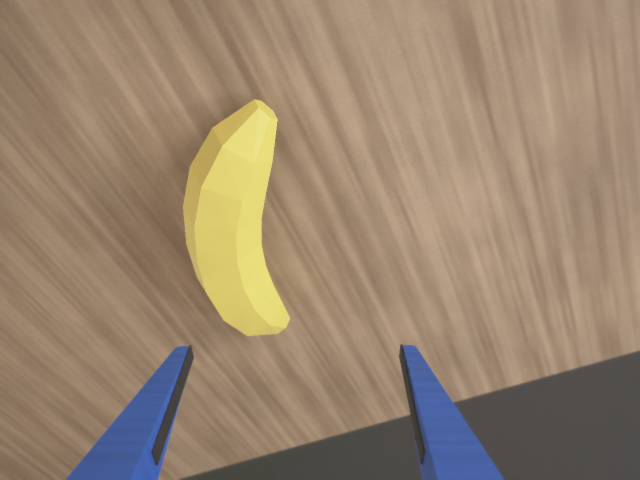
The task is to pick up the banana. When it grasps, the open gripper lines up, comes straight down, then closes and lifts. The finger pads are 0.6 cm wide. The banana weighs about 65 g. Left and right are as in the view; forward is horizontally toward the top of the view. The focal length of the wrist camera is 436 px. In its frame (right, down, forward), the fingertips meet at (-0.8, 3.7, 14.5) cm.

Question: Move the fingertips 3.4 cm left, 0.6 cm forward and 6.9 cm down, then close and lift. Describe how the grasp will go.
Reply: It's held firmly, and lifts cleanly.

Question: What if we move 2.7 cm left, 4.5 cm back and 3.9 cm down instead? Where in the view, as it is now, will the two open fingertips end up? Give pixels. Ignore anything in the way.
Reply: (170, 358) and (318, 358)

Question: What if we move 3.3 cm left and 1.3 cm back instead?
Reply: (103, 377) and (300, 376)

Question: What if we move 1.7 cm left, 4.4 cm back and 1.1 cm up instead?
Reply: (157, 460) and (346, 459)

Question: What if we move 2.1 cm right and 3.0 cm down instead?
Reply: (265, 294) and (441, 293)

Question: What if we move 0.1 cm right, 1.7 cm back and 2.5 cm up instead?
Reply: (182, 451) and (409, 450)

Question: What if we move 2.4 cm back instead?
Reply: (202, 398) and (393, 397)
